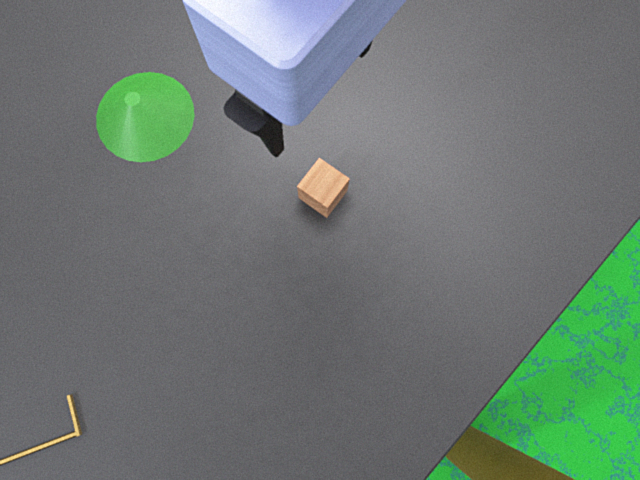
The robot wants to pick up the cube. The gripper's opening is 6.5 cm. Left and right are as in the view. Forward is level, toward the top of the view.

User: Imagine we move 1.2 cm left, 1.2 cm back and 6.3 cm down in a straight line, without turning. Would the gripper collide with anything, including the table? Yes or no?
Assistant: No
